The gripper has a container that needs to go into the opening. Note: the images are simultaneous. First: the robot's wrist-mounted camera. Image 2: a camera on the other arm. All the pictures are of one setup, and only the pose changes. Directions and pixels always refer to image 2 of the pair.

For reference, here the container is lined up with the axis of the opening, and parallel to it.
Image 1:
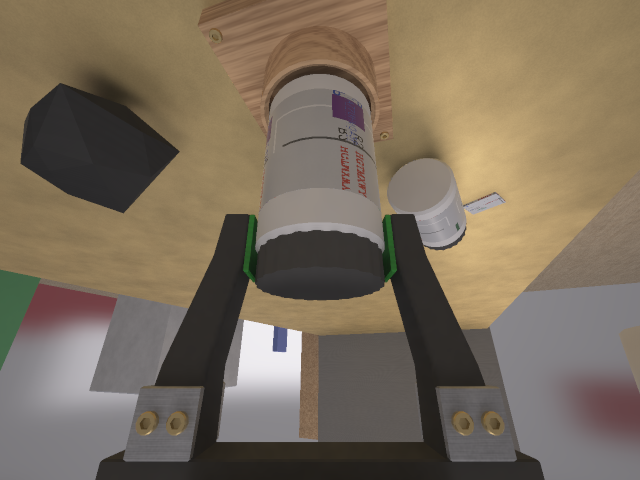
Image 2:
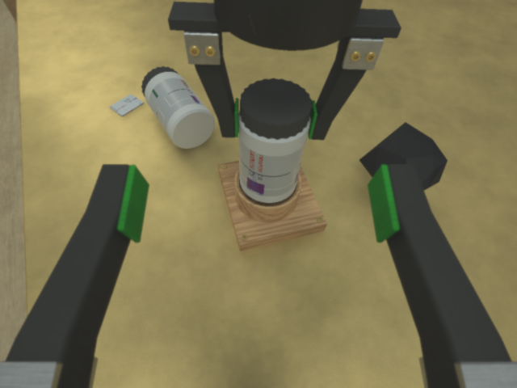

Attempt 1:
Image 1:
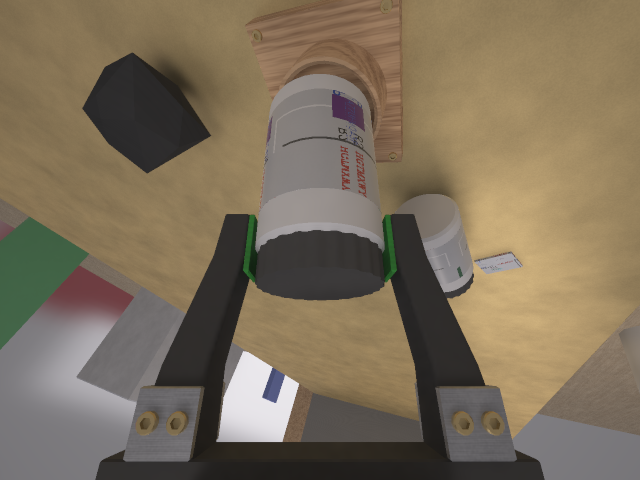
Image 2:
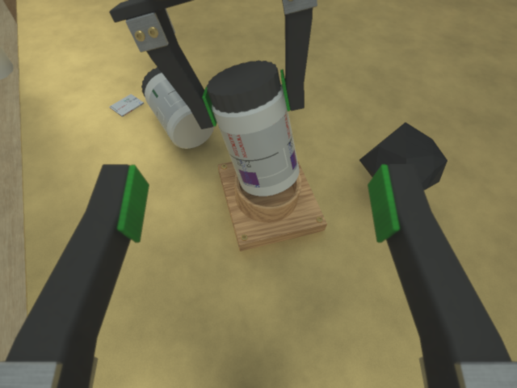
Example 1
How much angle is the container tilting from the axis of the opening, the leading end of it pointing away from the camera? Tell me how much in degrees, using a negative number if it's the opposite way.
-9.9
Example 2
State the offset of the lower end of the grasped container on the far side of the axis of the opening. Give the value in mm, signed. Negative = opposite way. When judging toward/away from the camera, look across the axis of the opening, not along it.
-7
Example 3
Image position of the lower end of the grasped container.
(269, 176)
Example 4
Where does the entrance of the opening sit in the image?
(268, 180)
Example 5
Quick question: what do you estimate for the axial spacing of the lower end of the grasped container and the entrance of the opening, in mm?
15
